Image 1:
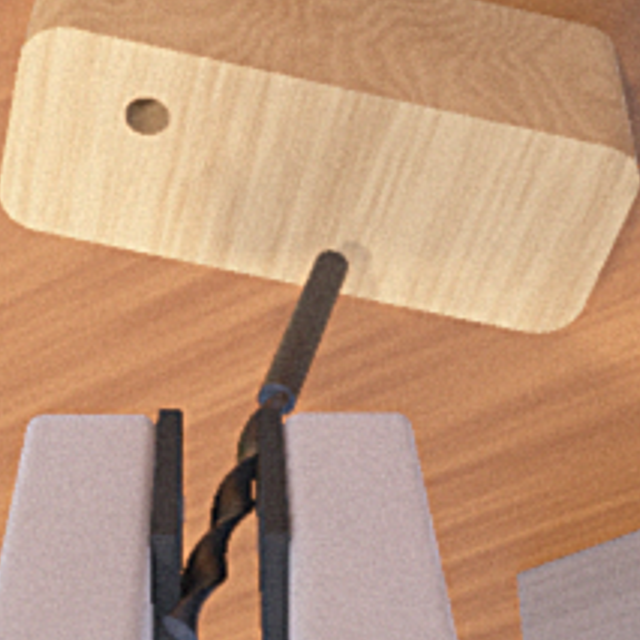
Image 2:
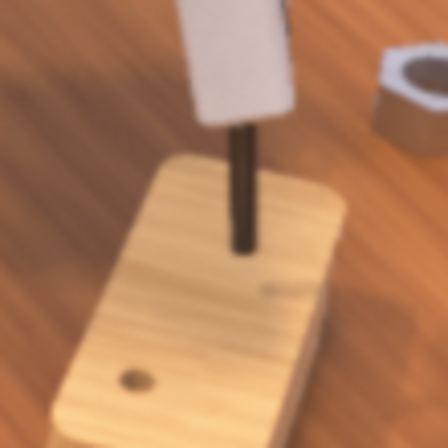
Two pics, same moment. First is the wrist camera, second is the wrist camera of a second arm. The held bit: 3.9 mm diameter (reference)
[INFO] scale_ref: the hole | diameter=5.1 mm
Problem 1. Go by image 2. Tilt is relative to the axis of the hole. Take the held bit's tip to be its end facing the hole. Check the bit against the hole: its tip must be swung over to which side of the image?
Left
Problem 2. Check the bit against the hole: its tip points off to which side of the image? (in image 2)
Right
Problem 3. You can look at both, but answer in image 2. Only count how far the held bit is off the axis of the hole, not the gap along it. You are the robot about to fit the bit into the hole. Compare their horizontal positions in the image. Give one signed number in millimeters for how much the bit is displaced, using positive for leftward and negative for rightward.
-11.2 mm
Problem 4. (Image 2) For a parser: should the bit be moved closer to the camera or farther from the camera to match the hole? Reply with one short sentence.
It should be moved closer to the camera.
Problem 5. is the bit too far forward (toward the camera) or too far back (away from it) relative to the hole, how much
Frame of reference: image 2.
too far back, 22.2 mm
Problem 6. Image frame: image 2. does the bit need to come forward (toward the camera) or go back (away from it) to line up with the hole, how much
forward, 22.2 mm
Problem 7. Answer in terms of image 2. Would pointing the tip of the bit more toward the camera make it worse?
No
